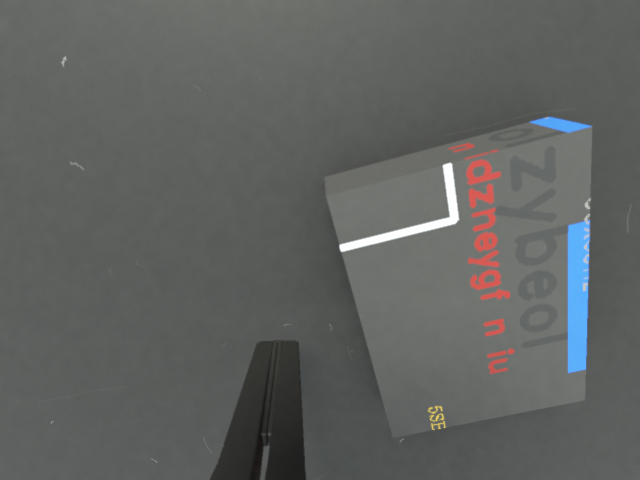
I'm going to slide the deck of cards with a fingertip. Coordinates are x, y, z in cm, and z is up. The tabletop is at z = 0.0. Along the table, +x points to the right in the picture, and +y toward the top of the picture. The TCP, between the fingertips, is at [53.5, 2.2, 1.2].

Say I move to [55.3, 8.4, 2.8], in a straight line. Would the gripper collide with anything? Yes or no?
No

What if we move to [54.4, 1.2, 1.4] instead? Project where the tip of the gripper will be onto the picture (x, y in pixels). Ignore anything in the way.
[308, 377]

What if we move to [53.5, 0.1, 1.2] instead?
[281, 397]
